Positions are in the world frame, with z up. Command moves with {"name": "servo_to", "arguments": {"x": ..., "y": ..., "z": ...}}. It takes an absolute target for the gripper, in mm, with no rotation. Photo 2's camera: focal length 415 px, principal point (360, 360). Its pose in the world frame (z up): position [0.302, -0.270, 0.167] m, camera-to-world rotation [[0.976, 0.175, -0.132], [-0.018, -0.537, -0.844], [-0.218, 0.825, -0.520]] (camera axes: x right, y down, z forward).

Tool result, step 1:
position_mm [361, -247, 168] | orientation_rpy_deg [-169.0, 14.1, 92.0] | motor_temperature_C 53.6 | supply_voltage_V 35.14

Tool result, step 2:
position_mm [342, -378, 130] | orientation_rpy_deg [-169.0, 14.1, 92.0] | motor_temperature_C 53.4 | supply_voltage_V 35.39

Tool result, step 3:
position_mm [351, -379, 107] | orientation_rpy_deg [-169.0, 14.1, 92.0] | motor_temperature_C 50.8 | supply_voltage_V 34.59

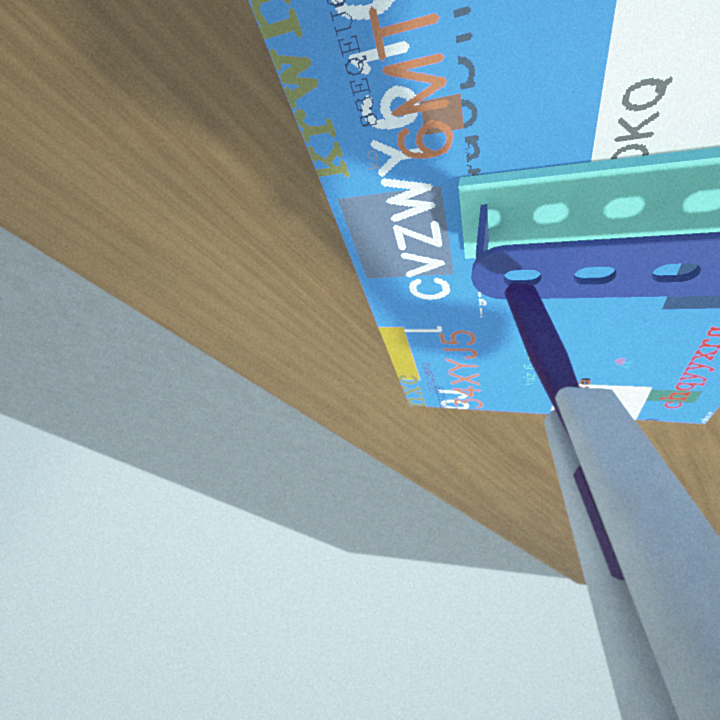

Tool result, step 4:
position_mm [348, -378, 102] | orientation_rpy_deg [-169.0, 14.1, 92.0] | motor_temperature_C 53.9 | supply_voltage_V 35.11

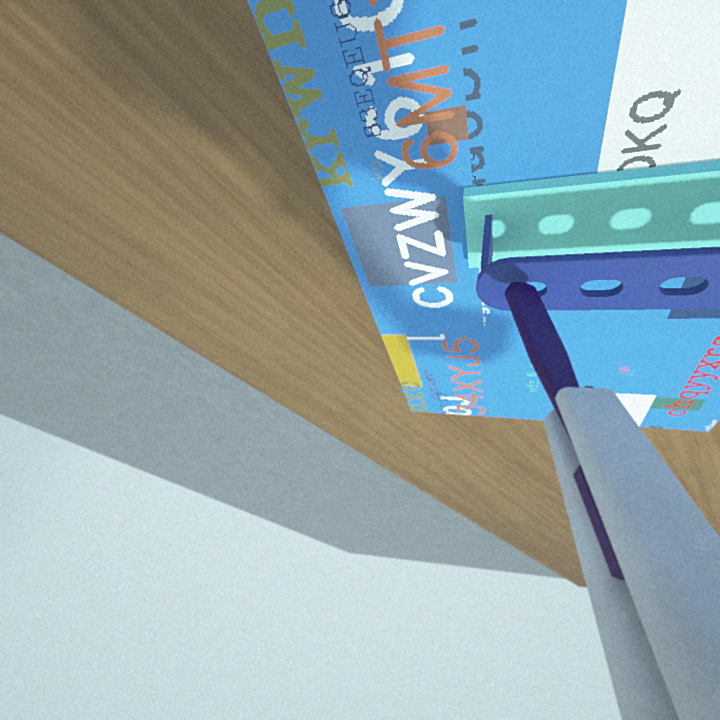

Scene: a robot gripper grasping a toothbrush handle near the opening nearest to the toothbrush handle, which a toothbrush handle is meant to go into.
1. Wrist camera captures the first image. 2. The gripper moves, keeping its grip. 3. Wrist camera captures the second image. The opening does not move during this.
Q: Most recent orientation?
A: [-169.0, 14.1, 92.0]

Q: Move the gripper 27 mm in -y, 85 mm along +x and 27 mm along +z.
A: {"name": "servo_to", "arguments": {"x": 433, "y": -405, "z": 129}}
